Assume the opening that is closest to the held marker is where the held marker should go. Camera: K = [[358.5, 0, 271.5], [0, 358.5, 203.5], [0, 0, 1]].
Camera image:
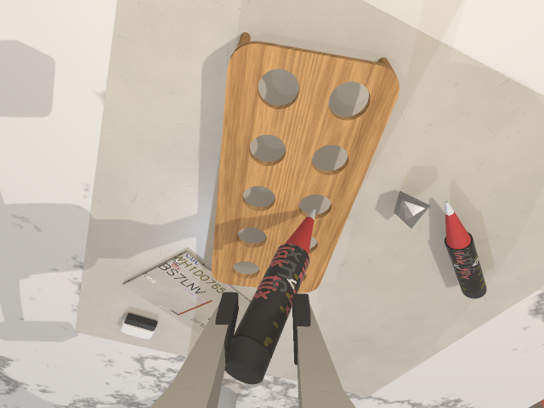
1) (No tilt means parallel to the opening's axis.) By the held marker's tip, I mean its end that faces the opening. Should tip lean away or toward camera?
toward
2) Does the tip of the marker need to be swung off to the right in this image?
No.
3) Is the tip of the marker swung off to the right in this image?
Yes.
